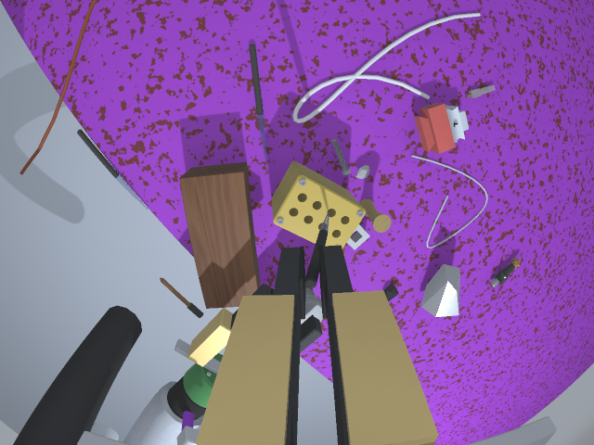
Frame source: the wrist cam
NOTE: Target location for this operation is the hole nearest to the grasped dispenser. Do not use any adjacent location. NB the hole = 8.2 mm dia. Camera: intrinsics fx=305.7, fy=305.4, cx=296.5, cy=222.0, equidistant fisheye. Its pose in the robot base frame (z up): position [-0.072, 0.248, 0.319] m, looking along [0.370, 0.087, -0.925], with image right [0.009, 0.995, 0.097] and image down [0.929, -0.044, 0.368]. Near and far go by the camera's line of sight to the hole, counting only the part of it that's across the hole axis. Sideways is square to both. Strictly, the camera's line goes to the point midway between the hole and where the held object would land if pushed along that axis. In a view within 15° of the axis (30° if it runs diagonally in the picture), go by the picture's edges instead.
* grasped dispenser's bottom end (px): [328, 212]
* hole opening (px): [331, 213]
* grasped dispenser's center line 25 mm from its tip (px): [326, 221]
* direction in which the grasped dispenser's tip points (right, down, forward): [0.17, -0.32, 0.93]
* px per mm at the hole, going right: 1.1
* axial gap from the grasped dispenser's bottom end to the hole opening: 0.3 mm
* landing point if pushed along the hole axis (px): [328, 212]
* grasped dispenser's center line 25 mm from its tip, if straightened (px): [334, 223]
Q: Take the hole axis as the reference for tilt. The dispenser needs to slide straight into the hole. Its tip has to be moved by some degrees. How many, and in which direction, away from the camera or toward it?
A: 10 degrees, toward the camera.
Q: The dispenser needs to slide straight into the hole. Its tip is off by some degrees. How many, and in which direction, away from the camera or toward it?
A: 10 degrees, away from the camera.
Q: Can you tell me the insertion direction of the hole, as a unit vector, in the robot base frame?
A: [0.00, 0.00, -1.00]
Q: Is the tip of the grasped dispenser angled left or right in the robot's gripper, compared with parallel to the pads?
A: right
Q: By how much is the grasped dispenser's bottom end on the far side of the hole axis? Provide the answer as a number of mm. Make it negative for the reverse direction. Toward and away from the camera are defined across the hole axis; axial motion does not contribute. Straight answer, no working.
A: -1.8
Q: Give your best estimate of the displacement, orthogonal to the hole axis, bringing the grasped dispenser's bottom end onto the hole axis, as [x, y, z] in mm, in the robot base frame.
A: [0.6, 2.7, 0.0]
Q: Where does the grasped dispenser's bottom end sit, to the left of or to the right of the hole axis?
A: left
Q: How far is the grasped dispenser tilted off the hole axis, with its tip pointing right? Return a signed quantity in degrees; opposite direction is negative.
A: 12
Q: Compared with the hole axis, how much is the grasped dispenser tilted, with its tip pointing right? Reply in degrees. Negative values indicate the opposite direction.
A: 12
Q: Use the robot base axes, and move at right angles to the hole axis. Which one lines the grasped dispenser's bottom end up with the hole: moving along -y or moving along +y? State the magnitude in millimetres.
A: 2.7 mm +y
